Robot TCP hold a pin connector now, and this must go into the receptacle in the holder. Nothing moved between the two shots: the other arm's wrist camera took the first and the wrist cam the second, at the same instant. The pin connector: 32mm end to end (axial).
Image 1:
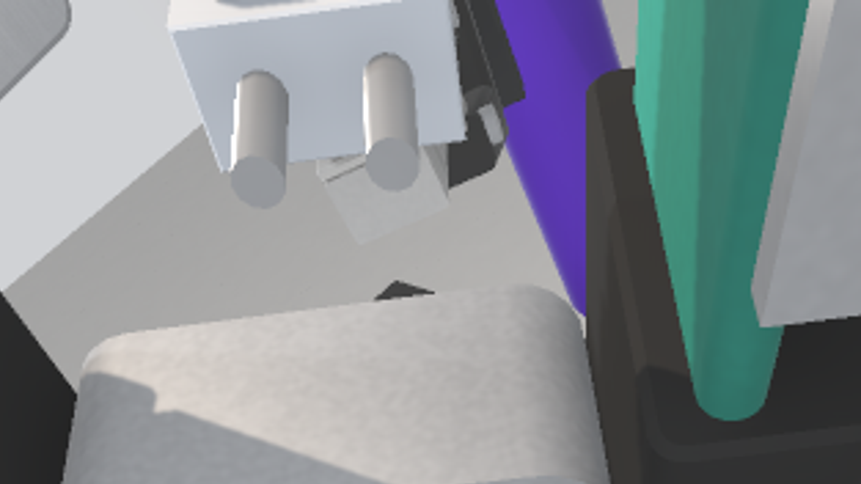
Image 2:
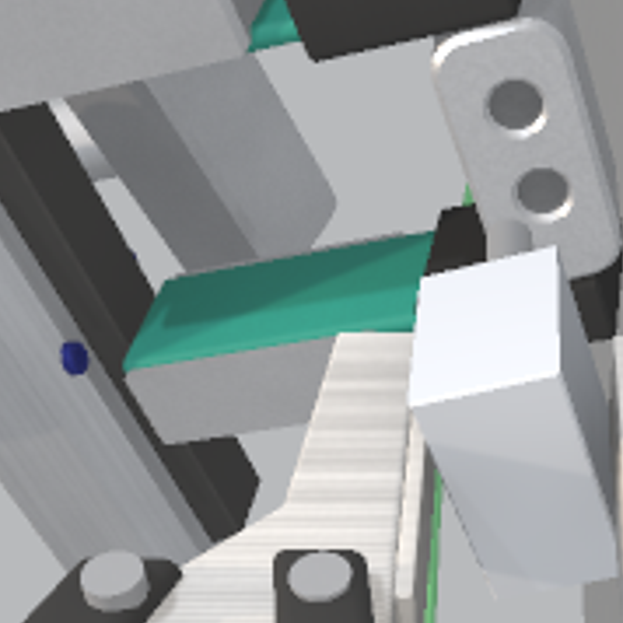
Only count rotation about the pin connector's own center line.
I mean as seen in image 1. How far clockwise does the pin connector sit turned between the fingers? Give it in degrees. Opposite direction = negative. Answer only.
16

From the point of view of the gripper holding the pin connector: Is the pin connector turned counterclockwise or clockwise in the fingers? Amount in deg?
Counterclockwise, 16 degrees
